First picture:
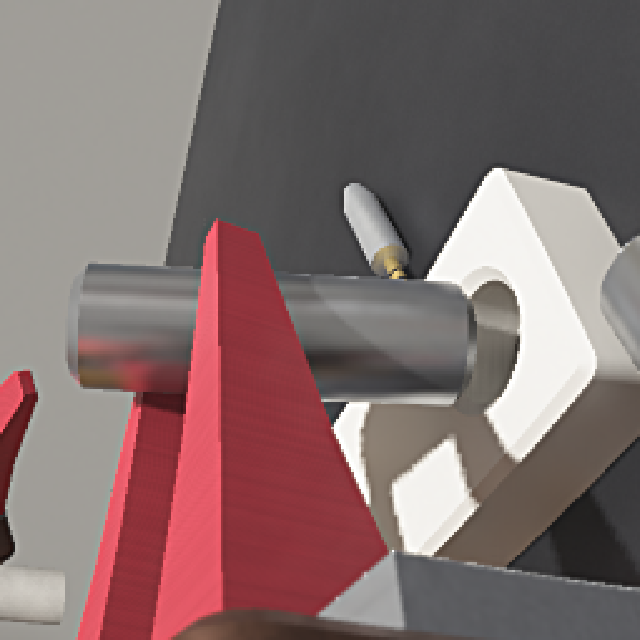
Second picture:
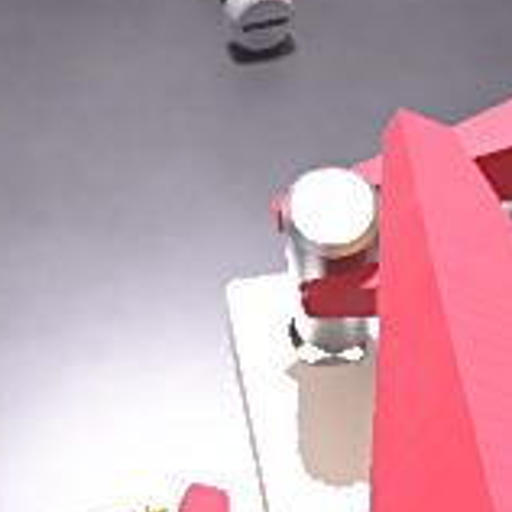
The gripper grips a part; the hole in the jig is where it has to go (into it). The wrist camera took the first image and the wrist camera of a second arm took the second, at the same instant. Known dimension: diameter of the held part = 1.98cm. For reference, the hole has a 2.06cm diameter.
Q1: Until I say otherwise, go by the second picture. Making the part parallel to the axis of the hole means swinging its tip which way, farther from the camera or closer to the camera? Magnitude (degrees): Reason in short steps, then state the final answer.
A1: Tip at (334, 318)
50 mm back along its center line: (333, 232)
If it were straight, that would be at (349, 180)
The difference has a component of 47.6 px closer to the camera
At about 3.6 px/mm, that's 47.6 / 3.6 = 13.2 mm
Its rear end leans asin(13.2 / 50) = 15° that way, so its tip points farther from the camera
=> 15° closer

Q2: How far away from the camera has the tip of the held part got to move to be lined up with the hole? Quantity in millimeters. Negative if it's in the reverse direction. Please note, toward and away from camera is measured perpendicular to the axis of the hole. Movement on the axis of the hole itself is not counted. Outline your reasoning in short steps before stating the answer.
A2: The second picture: tip at (334, 318), hole at (329, 327)
The first picture: tip at (462, 344), hole at (477, 340)
Let g be the gap along the axis, d the offset away from the second picture's camera, and s the offset to the right in the second picture
s ≈ 1.2 mm
In the second picture it looks 2.3 mm out along the axis: 0.58 g + 0.82 d = 2.3
In the first picture it looks 2.4 mm out along the axis: 0.84 g - 0.47 d - 0.26 s = 2.4
Solving: g = 3.4 mm, d = 0.4 mm
=> -0.4

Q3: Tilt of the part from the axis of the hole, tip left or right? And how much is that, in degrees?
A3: 3° right

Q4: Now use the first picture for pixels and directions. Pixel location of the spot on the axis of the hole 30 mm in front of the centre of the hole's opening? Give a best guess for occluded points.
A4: (309, 318)

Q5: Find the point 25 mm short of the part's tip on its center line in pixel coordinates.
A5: (309, 337)

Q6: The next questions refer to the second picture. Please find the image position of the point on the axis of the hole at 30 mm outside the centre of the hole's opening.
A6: (336, 252)

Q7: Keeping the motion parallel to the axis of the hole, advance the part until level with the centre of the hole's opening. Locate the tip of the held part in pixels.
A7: (334, 326)

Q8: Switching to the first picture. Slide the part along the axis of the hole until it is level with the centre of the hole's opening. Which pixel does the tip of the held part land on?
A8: (479, 346)
